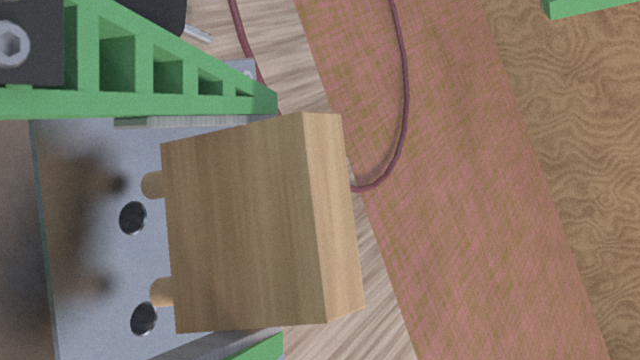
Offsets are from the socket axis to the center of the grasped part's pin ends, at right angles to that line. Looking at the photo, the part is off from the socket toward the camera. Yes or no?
Yes
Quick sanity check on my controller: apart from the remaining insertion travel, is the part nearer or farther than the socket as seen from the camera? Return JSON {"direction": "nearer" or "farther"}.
{"direction": "nearer"}
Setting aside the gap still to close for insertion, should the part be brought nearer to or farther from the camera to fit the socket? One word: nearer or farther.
farther
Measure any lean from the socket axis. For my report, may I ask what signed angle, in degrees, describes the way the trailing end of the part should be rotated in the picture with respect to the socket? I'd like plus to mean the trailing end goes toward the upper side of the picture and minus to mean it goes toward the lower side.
-8°
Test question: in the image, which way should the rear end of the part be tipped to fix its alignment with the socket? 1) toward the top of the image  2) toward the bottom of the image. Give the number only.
2
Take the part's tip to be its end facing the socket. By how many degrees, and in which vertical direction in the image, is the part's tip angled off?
8° down
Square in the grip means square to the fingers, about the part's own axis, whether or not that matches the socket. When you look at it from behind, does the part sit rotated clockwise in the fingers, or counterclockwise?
clockwise
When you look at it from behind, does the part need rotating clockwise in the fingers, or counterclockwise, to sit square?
counterclockwise
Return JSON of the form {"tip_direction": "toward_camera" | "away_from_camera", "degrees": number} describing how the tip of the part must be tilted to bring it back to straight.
{"tip_direction": "toward_camera", "degrees": 3}
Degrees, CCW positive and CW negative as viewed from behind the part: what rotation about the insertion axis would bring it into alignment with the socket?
9°
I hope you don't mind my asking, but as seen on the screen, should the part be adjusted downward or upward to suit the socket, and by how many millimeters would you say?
Downward, 6.5 mm
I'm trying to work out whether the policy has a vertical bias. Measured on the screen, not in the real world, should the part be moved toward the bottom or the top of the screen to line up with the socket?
Bottom
